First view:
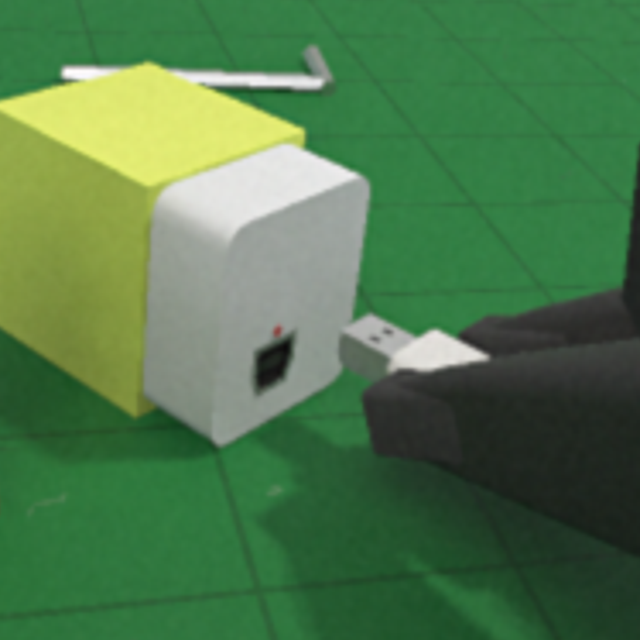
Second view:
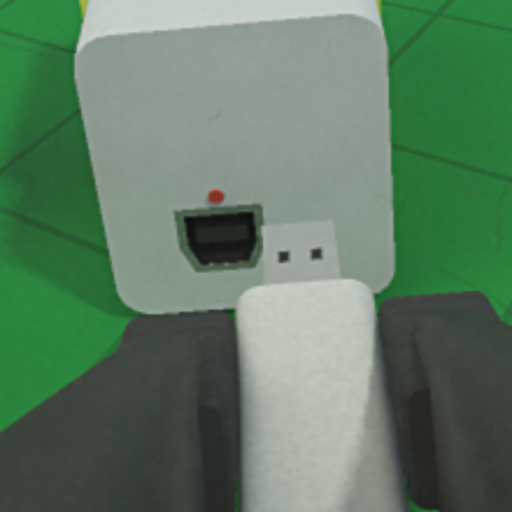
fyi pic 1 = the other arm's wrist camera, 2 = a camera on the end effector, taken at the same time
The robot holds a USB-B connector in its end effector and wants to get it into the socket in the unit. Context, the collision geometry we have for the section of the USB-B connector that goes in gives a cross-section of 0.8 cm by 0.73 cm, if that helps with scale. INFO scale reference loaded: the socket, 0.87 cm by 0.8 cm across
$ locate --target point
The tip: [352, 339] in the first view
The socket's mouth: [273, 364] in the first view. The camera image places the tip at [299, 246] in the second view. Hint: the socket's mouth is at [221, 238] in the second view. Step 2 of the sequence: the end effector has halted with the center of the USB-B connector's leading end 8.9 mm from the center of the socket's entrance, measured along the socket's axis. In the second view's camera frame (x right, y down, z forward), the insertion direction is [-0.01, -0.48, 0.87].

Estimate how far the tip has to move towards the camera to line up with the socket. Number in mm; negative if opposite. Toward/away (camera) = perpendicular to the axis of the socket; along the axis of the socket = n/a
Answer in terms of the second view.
-6.0
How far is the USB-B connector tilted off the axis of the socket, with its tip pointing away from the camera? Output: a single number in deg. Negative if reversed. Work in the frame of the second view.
0
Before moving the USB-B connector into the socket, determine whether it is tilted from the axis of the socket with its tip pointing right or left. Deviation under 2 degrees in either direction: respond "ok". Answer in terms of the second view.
ok
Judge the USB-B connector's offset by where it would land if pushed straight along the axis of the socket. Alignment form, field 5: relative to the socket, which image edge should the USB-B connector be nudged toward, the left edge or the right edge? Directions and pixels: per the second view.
Left edge
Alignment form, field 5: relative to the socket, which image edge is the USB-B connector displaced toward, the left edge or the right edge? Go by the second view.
Right edge
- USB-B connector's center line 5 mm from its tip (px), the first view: [375, 352]
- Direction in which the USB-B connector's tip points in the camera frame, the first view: [-0.75, -0.38, 0.54]
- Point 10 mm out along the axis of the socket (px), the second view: [221, 295]
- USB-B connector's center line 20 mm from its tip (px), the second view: [311, 381]
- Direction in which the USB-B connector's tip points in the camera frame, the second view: [-0.01, -0.49, 0.87]
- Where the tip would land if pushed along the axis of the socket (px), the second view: [295, 197]
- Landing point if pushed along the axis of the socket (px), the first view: [312, 318]
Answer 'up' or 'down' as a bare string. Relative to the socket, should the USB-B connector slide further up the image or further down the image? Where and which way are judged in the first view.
down
